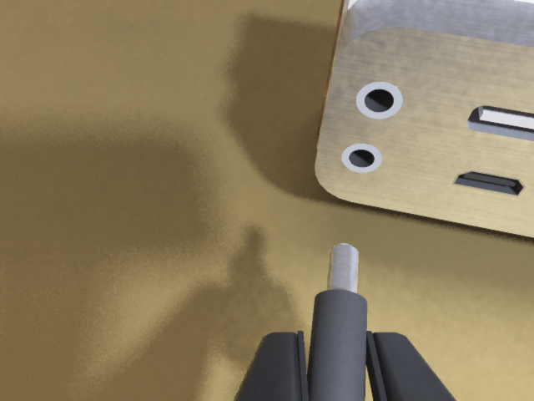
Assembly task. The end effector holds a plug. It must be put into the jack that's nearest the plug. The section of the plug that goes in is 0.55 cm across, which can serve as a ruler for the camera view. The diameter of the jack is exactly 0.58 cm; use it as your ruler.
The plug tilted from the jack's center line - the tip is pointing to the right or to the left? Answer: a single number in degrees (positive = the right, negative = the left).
-3

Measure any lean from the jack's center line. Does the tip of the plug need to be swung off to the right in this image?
Yes.

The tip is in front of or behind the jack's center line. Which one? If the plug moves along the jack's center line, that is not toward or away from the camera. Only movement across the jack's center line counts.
in front

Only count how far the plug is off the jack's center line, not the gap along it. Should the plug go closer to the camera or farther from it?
Farther

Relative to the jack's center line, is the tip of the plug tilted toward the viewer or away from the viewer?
toward

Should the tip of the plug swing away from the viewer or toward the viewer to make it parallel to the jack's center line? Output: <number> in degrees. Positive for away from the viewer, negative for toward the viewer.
+3

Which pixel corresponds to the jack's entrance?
(361, 158)

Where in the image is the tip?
(344, 248)

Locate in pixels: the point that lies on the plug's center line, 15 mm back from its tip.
(339, 323)

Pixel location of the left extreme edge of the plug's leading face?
(333, 247)

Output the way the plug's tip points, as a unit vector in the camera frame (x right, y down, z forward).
[0.15, -0.79, 0.59]

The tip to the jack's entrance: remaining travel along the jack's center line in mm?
26.7 mm

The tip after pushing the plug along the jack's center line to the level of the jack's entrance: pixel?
(356, 152)

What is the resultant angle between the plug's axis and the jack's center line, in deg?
4
